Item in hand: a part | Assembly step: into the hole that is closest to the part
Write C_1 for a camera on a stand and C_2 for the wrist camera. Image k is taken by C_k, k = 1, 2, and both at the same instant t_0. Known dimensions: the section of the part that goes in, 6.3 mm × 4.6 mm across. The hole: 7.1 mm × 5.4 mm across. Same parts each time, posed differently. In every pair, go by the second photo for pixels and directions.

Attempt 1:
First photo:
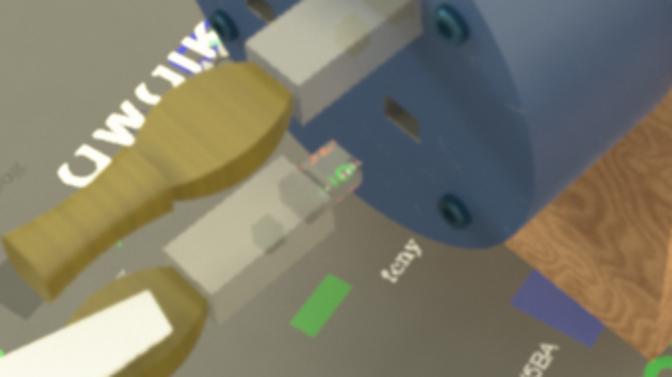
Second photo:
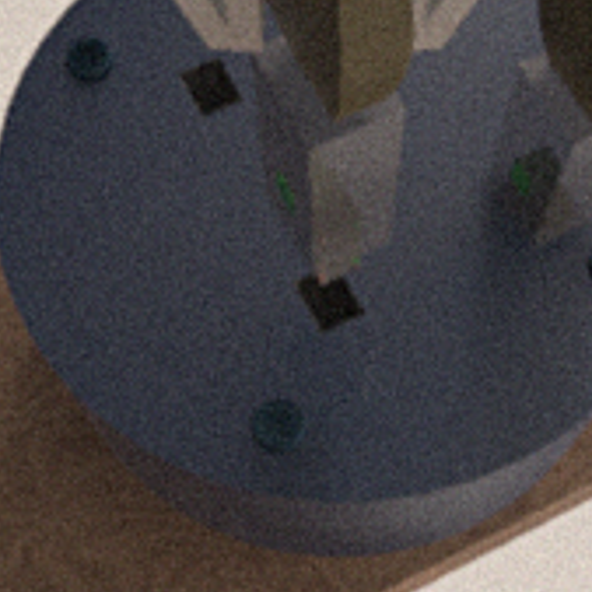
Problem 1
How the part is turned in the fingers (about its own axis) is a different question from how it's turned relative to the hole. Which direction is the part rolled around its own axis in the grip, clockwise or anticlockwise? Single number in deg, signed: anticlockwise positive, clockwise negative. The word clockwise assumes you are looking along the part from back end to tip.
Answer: 27

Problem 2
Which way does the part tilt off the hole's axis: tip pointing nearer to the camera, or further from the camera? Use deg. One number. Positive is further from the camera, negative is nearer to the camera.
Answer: 0

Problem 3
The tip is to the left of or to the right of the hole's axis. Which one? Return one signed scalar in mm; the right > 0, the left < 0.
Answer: -0.3

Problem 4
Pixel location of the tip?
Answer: (326, 253)

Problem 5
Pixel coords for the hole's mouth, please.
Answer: (328, 297)

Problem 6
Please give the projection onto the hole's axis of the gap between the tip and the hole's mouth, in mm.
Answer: 11.2

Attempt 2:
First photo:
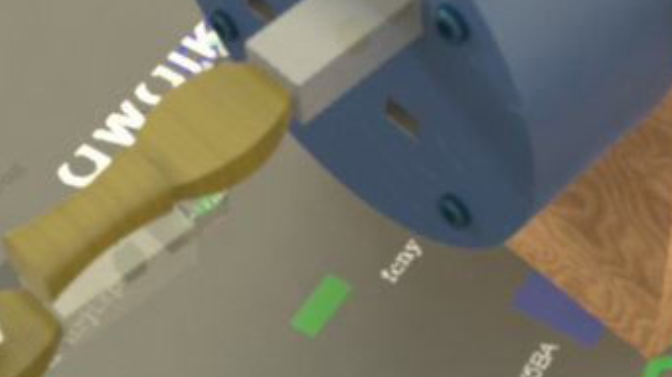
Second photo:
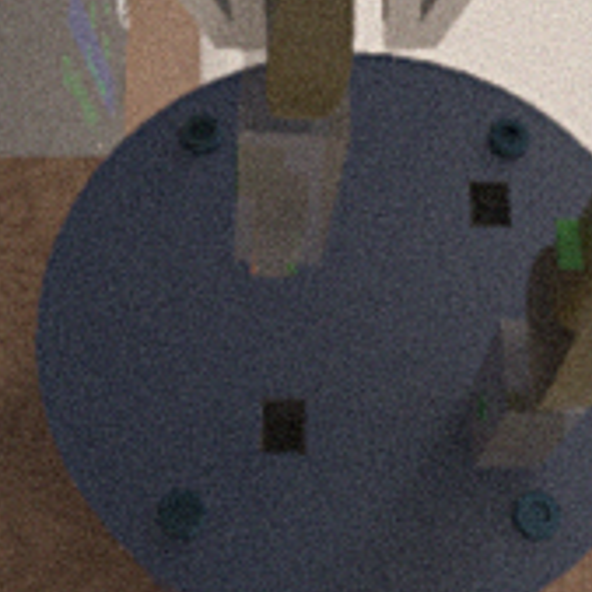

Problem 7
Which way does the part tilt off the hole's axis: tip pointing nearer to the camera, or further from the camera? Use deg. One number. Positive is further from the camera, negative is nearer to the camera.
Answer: 1

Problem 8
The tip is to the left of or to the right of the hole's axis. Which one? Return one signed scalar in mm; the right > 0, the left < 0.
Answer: -0.1

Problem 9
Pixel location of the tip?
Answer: (273, 250)

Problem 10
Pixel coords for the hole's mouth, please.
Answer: (283, 425)

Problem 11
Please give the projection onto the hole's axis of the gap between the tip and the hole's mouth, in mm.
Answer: 28.4

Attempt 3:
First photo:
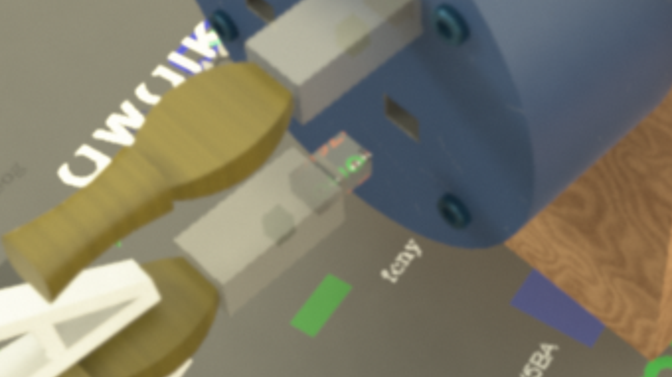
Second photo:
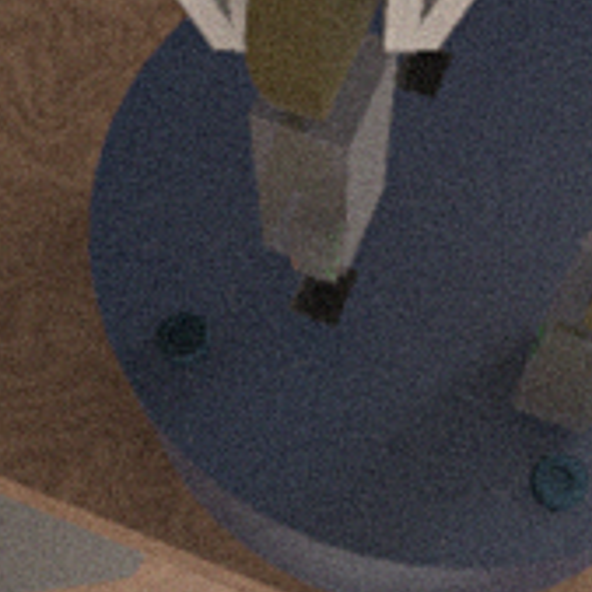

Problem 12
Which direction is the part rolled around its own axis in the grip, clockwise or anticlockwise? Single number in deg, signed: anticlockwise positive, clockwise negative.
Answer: -22

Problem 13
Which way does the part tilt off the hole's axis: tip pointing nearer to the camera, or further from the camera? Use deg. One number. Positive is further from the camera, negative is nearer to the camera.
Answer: 0

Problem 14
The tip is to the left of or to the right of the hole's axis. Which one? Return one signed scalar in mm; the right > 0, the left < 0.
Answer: 0.1

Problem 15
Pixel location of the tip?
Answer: (324, 253)

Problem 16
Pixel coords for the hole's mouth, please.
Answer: (324, 290)

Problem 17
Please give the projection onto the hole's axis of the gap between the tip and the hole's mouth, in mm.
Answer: 9.1

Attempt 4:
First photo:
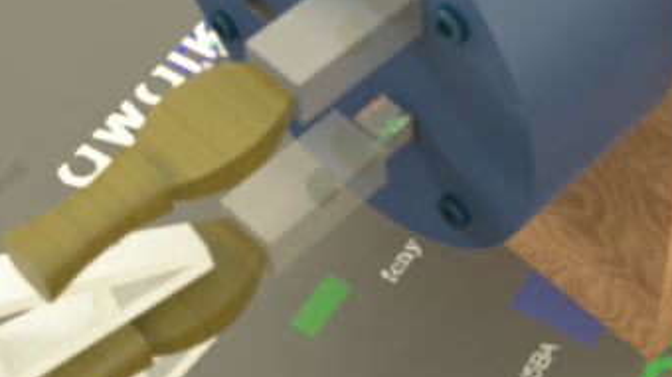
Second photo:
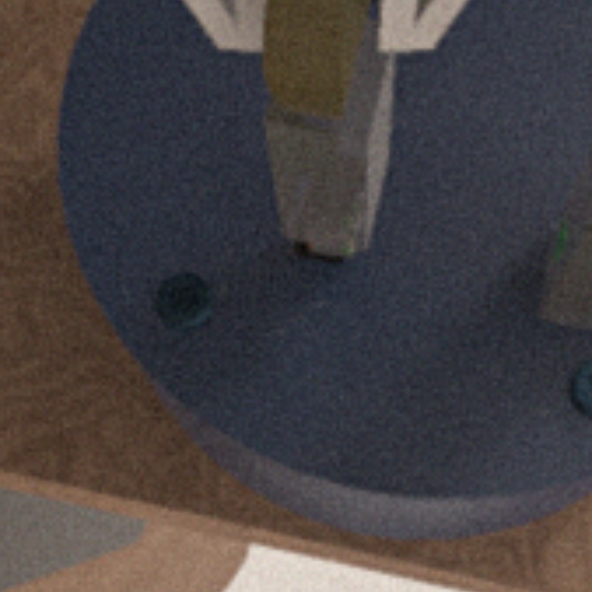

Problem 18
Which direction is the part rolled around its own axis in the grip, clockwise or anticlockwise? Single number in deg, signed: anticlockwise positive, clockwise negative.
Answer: -13

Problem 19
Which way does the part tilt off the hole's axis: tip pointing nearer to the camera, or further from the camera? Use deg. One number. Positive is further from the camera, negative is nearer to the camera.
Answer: 0

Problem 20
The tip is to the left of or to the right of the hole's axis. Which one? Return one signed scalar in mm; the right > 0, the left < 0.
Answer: 1.6

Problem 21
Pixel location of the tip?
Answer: (337, 229)

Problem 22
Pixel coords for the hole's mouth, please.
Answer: (322, 228)

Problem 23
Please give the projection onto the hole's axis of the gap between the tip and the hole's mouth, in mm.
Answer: 0.7

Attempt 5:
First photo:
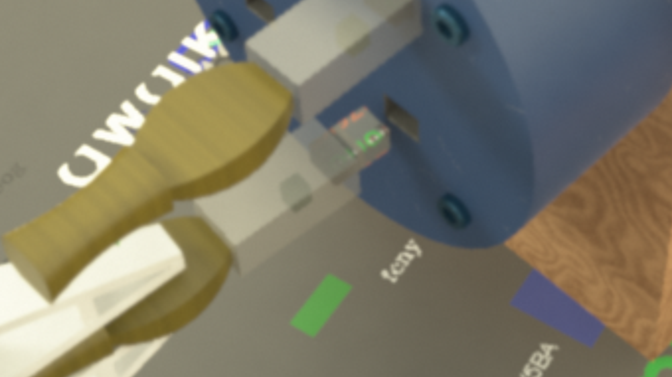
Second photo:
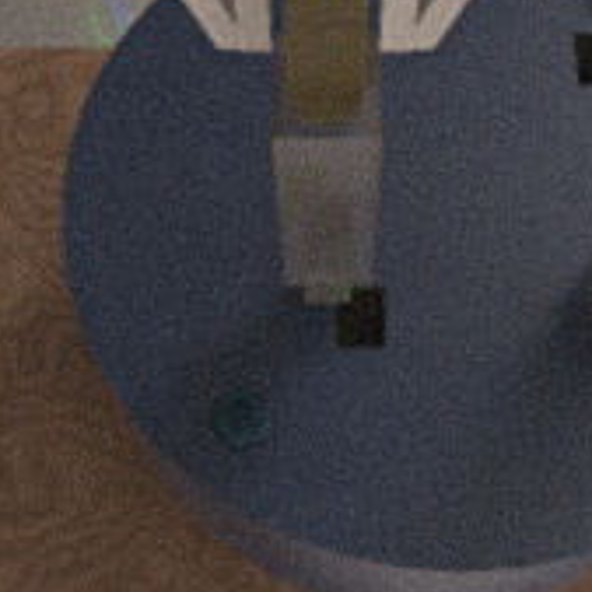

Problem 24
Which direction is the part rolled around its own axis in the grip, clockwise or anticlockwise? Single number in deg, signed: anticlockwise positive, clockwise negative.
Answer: 0

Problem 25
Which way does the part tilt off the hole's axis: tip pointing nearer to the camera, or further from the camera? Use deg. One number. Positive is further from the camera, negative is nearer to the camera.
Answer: -5

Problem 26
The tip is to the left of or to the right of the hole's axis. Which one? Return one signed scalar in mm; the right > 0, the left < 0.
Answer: -3.5

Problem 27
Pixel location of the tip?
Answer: (328, 278)

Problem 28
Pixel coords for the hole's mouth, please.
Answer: (359, 315)

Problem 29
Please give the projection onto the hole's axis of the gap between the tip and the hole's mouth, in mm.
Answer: 2.1

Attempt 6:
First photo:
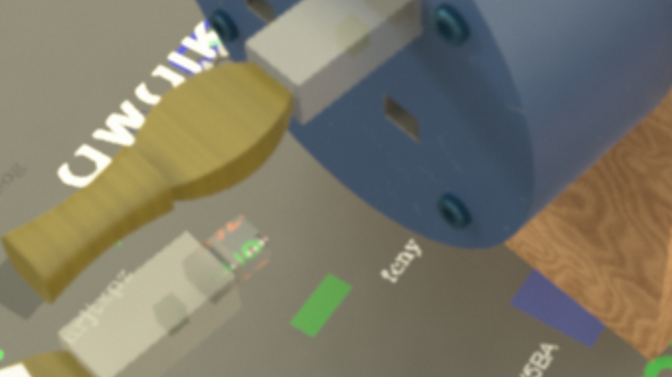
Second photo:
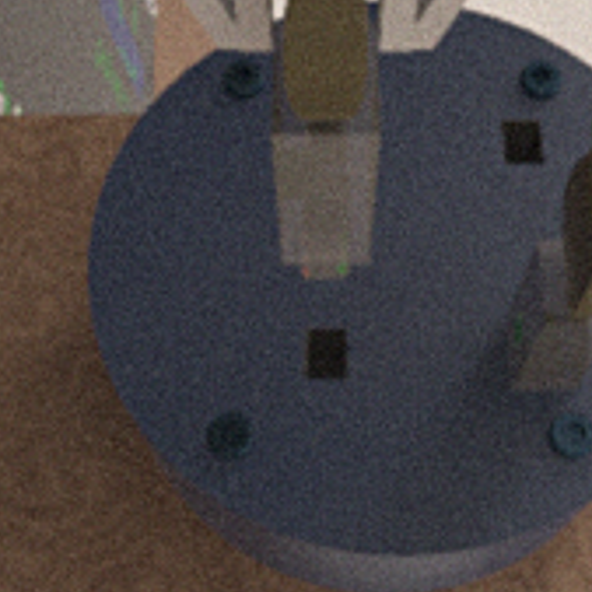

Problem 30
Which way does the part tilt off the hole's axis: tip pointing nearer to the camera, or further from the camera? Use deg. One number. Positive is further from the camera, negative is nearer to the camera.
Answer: 0

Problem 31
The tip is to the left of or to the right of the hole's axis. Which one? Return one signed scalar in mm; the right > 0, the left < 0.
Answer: 0.0

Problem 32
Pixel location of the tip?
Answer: (325, 253)

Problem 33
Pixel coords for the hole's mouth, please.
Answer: (325, 353)

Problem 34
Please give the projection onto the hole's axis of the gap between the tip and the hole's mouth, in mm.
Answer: 29.6
